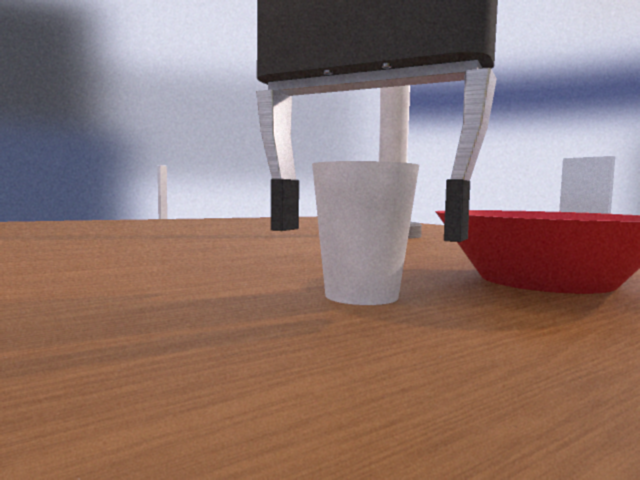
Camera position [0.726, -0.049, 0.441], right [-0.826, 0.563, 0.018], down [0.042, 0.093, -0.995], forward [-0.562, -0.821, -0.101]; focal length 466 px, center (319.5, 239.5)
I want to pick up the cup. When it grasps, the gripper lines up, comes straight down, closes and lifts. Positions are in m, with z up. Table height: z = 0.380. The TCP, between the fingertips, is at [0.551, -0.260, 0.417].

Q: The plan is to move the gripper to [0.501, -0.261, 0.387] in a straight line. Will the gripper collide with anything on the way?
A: Yes.
